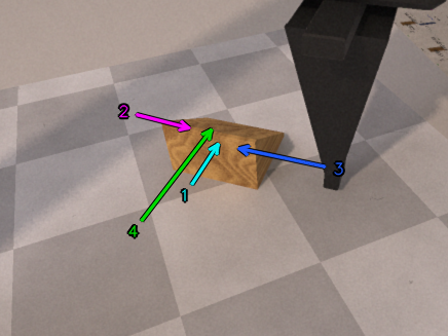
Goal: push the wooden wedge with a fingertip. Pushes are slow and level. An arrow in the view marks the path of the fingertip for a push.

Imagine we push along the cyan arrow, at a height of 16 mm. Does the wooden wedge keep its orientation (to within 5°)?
Yes

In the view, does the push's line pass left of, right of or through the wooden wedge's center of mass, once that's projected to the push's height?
Through it

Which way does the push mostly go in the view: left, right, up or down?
up
